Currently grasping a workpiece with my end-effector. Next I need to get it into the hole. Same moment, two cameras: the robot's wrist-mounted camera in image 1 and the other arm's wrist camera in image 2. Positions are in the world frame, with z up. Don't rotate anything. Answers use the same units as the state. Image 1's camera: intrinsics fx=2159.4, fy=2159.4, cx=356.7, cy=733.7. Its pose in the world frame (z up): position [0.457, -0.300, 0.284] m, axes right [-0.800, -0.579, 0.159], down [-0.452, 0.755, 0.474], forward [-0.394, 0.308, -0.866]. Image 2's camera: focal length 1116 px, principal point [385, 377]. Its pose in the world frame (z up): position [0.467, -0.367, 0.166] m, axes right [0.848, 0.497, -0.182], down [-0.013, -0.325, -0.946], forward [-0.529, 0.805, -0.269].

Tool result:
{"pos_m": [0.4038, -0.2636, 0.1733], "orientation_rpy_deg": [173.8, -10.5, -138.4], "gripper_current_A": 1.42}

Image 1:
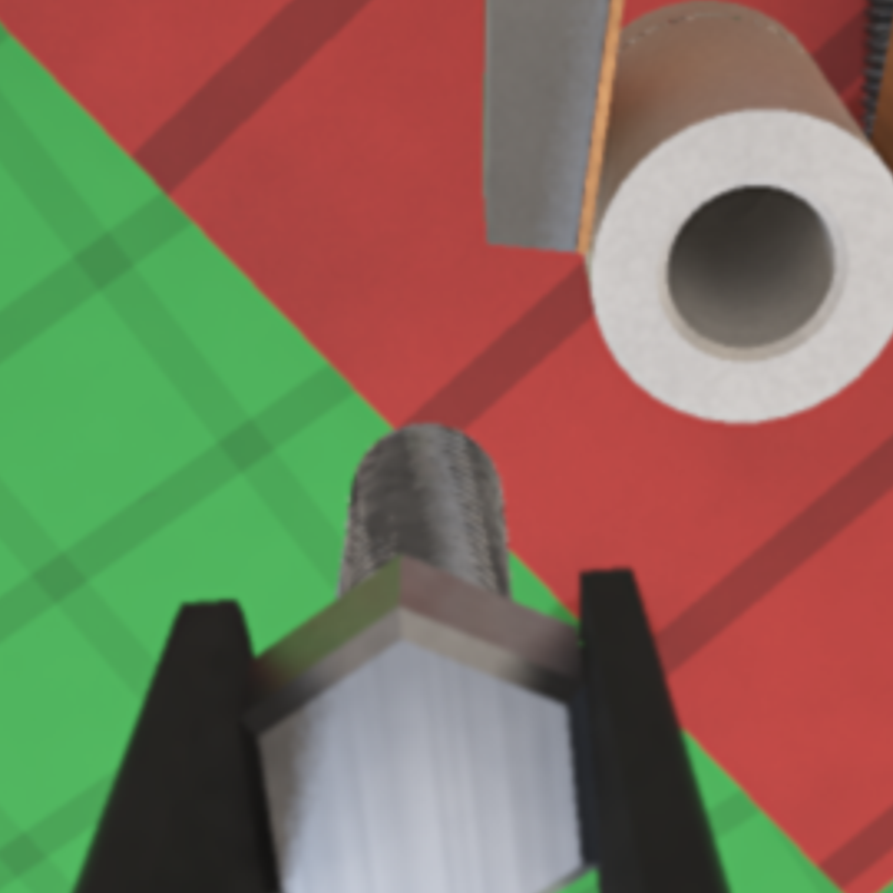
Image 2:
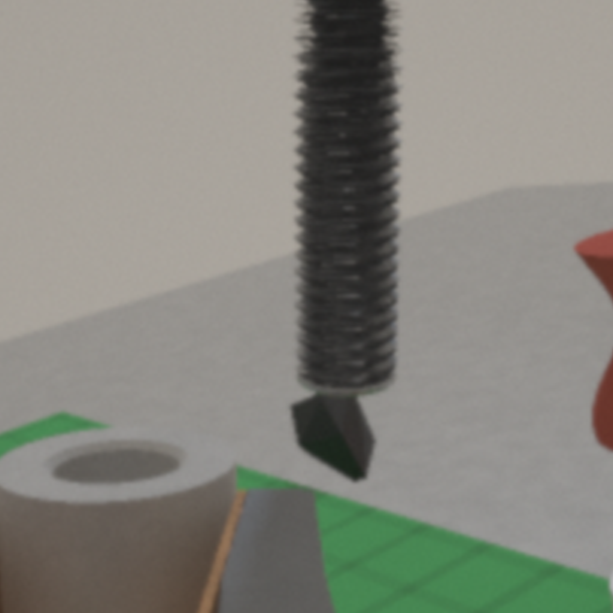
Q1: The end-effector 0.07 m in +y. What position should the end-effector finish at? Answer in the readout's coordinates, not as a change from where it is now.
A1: [0.4038, -0.1936, 0.1733]

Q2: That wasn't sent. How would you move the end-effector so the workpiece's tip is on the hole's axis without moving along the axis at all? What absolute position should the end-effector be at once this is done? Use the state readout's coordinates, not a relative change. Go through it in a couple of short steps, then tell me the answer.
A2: Now at [0.4038, -0.2636, 0.1733]
Move by [-0.0093, -0.0273, 0.0048]
x: 0.4038 - 0.0093 = 0.3945
y: -0.2636 - 0.0273 = -0.2909
z: 0.1733 + 0.0048 = 0.1781
=> [0.3945, -0.2909, 0.1781]
